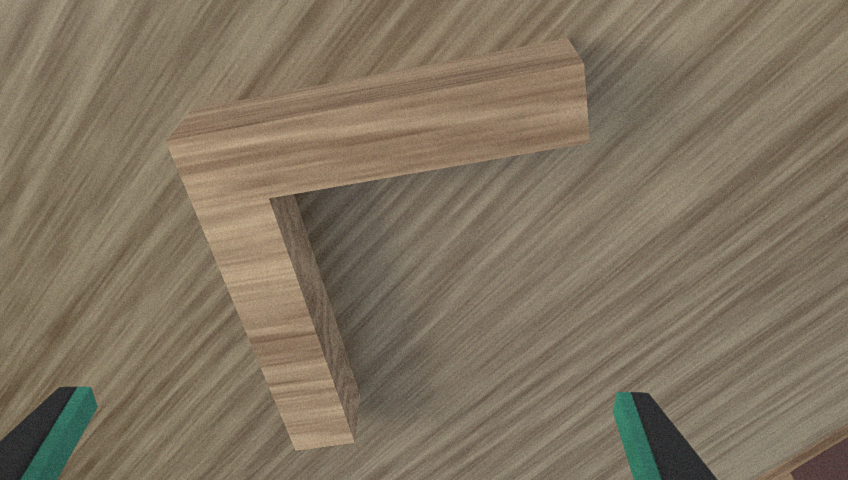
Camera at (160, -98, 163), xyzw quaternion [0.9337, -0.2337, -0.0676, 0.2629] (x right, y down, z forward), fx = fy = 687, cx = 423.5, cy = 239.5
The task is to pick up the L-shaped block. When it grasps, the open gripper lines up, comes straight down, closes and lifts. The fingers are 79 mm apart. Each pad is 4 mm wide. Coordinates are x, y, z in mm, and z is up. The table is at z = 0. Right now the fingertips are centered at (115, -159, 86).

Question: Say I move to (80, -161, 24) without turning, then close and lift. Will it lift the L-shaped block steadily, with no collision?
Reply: No.
